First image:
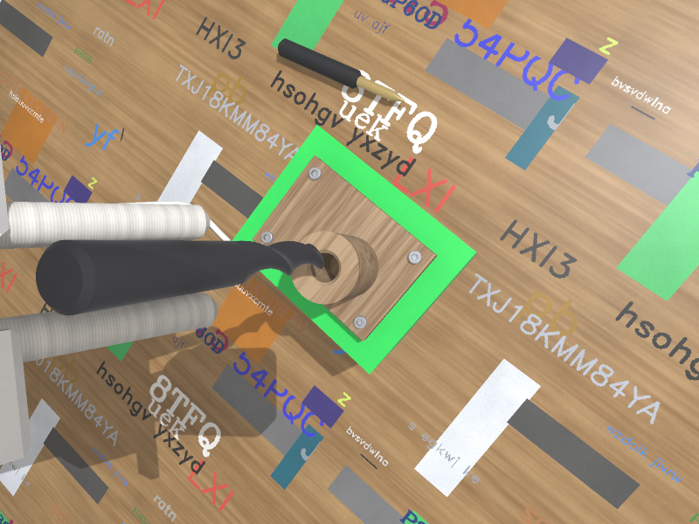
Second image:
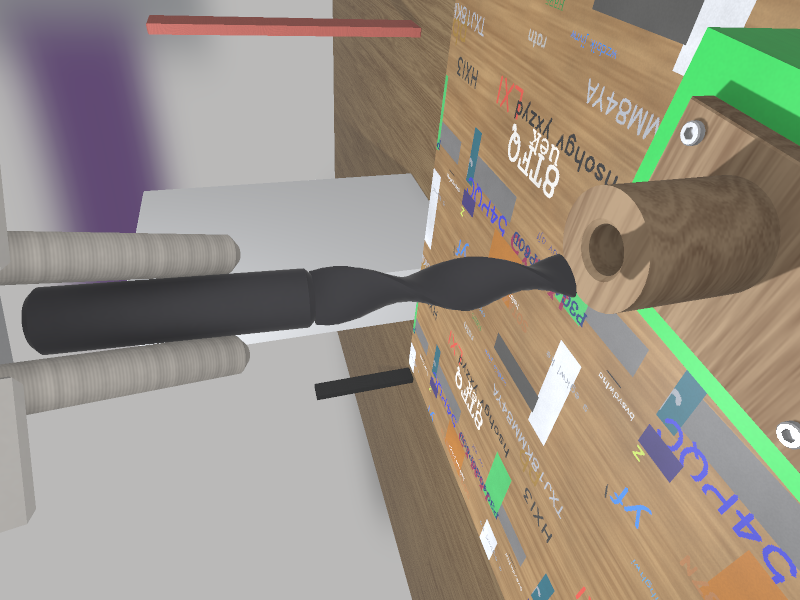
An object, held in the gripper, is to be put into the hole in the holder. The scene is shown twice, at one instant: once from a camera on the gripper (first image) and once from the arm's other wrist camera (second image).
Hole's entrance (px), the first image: (323, 267)
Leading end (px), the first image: (314, 256)
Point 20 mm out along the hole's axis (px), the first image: (299, 268)
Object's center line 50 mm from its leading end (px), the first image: (223, 264)
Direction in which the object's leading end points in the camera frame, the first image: [0.29, -0.05, 0.96]
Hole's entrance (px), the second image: (601, 250)
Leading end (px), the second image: (565, 275)
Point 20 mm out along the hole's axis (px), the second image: (506, 262)
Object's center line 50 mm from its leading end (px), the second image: (292, 299)
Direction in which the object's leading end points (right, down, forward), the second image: [0.96, -0.09, 0.27]
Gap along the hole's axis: 8.2 mm
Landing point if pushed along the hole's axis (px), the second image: (602, 270)
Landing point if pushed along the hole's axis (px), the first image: (323, 256)
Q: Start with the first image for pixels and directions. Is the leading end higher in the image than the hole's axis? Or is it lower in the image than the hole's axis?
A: Higher
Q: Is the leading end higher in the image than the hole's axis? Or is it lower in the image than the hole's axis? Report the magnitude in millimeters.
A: Higher, 3.8 mm
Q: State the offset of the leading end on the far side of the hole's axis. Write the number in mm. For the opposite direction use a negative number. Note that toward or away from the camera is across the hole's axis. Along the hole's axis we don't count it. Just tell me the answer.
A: 0.0
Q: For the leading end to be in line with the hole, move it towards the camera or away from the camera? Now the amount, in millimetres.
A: 0.0 mm
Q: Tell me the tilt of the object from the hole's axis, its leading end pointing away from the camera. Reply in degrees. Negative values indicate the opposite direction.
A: 0
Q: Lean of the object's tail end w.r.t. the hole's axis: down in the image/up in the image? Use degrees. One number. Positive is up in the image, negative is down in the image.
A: -2
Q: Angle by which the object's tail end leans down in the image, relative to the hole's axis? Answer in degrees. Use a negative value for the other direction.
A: 2
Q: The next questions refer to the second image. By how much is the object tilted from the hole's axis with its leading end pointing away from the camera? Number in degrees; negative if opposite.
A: 1
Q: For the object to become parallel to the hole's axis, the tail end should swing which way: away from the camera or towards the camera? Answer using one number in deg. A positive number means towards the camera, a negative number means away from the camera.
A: -1
